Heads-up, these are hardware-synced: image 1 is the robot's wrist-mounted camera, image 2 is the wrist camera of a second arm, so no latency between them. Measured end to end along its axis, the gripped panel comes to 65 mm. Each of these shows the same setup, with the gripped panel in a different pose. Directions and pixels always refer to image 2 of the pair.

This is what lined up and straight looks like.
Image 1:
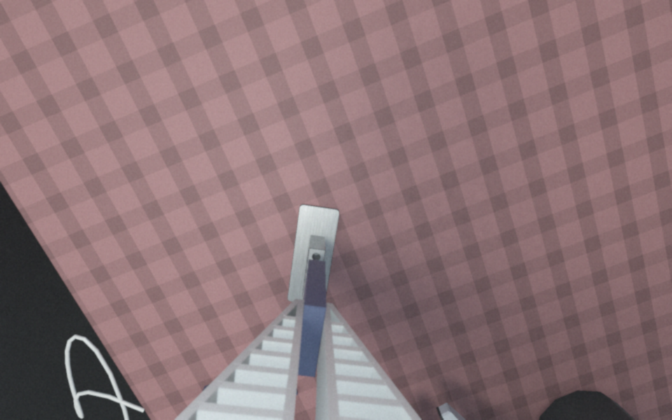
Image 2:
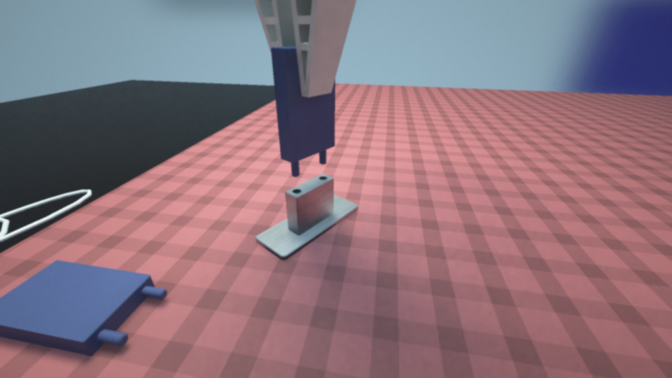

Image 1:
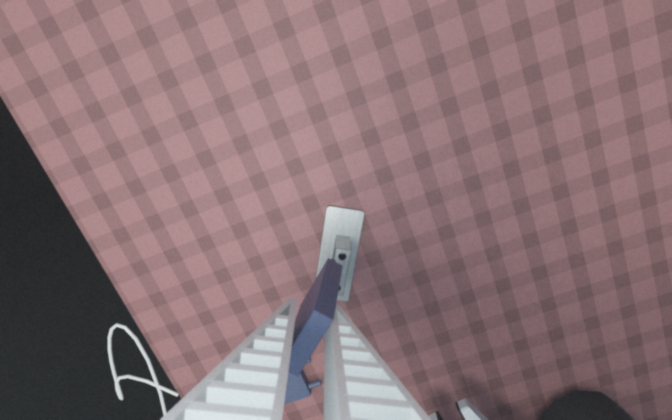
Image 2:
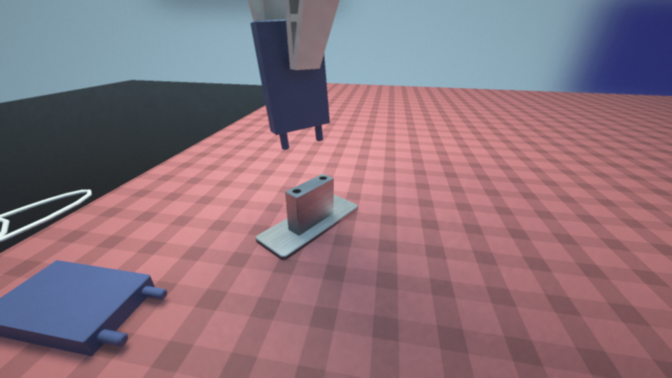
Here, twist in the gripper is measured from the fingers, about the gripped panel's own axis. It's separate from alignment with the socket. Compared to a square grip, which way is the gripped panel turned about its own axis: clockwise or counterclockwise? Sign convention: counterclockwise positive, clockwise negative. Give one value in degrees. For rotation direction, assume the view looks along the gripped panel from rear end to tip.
-19
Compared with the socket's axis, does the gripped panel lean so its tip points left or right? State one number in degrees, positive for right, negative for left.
+5
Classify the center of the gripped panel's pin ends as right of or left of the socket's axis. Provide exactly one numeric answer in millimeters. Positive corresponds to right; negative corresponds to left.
-3.4
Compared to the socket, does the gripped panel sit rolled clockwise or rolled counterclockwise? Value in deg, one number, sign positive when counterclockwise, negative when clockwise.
-20
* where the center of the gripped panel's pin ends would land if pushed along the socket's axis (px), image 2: (304, 176)
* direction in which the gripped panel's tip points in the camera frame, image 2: [0.07, 0.88, 0.47]

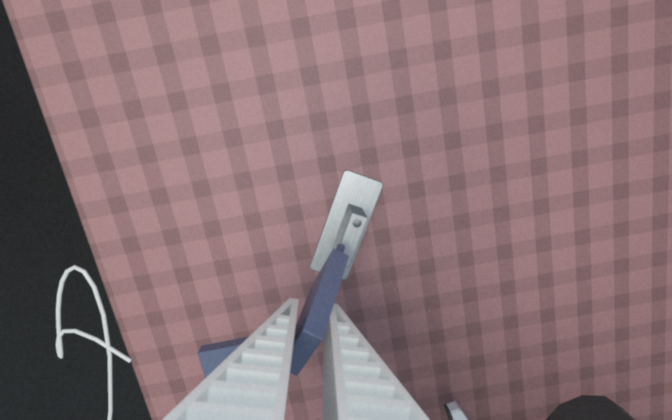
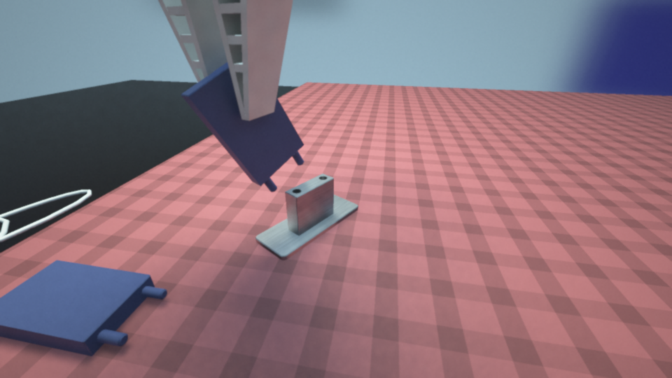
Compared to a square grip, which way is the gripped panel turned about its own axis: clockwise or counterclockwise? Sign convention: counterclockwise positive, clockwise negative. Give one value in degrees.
-14
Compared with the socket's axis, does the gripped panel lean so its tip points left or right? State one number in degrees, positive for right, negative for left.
+24
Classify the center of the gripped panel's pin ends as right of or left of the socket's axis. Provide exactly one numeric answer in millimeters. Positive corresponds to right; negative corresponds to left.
-13.1
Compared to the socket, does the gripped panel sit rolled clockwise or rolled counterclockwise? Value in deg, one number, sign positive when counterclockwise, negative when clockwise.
-5
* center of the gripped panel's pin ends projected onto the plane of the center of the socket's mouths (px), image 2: (288, 187)
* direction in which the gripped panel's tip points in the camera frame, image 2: [0.37, 0.66, 0.65]

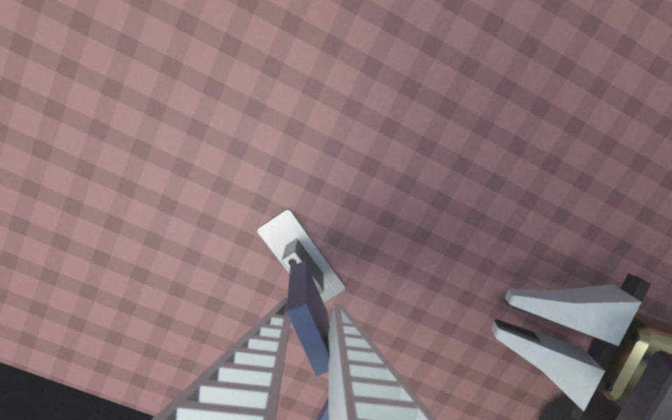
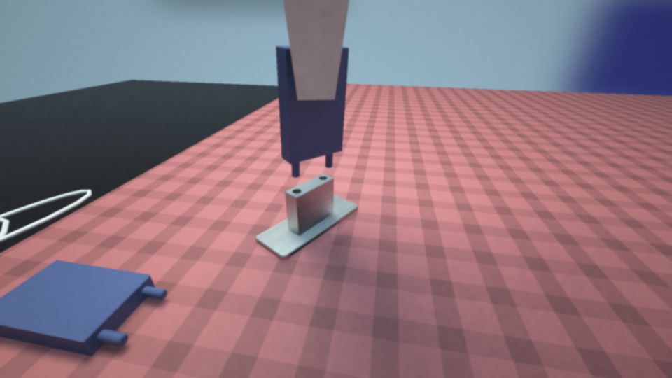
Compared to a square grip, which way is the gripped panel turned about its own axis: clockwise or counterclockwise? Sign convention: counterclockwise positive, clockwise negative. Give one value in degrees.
+29
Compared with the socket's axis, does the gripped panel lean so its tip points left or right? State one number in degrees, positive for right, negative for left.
-2
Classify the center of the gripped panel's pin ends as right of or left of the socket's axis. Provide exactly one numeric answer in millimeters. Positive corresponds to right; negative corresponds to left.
+1.7
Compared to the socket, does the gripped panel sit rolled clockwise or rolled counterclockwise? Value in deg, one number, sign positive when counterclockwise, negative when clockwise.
-13
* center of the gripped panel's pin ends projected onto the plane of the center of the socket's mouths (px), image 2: (313, 187)
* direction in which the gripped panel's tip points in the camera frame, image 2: [-0.05, 0.86, 0.52]

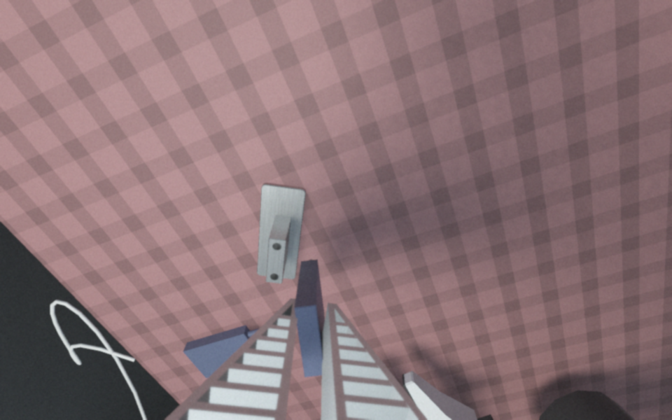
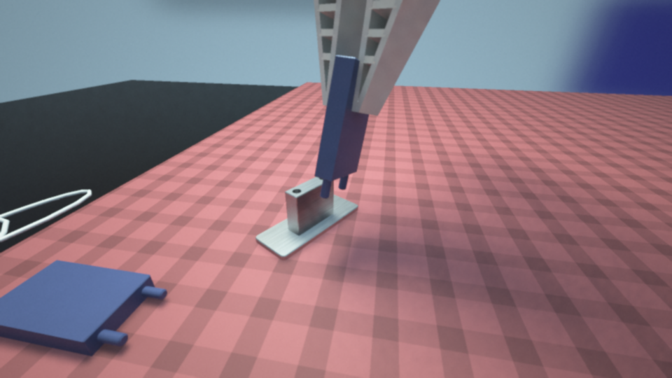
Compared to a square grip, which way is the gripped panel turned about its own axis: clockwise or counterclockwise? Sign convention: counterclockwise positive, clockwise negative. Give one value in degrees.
+15
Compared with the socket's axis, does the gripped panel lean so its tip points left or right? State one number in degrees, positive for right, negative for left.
-11
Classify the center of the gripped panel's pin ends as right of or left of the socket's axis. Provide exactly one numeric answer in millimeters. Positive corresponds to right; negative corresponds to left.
+13.2
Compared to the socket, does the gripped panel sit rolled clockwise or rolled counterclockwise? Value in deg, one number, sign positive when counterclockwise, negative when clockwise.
+14
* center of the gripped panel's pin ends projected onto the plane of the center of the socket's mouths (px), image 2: (333, 201)
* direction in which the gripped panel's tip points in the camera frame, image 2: [-0.19, 0.94, 0.28]

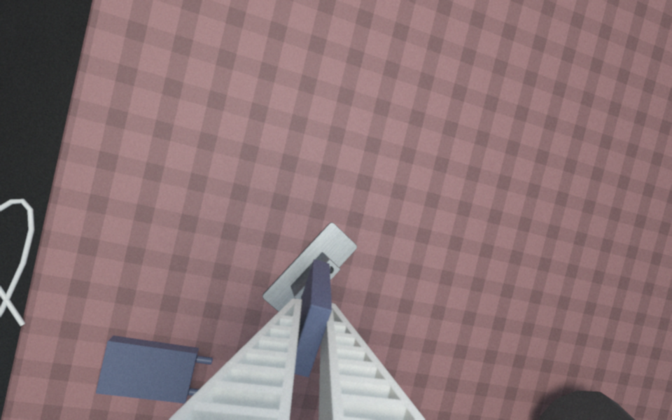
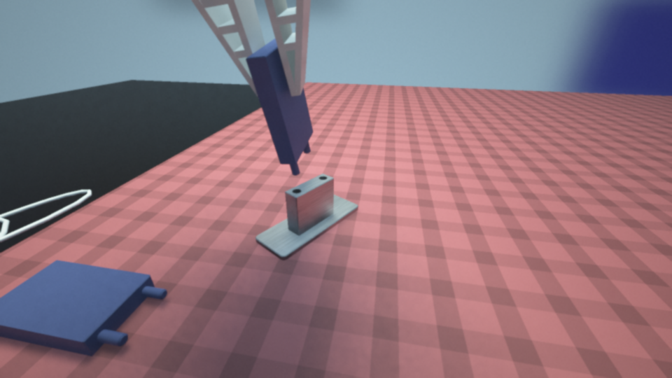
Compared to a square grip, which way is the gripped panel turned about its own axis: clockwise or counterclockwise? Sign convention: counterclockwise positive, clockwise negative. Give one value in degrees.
-9
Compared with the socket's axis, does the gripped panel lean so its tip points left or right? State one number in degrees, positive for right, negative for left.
+10
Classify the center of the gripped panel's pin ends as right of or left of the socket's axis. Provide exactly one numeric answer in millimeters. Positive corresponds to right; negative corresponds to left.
-4.5
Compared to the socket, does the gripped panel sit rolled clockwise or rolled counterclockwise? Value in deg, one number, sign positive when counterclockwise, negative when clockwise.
+28
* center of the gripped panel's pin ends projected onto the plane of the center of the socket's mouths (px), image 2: (303, 180)
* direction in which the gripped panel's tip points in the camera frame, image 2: [0.15, 0.76, 0.63]
